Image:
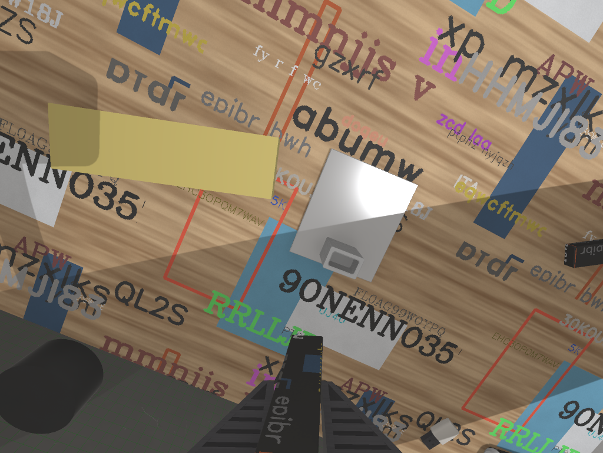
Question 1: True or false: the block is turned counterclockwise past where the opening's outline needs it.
True
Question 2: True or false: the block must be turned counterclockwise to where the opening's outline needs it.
False
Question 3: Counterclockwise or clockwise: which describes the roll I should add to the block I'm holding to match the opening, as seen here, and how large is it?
Clockwise, 21°.
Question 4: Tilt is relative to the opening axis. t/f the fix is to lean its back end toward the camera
false
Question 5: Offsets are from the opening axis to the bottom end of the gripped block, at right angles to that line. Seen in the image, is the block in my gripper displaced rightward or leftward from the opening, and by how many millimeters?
Leftward, 32.7 mm
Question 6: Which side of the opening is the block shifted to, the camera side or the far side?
The far side, 23.5 mm.
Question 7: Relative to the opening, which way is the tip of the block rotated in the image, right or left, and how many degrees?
Right, 4 degrees
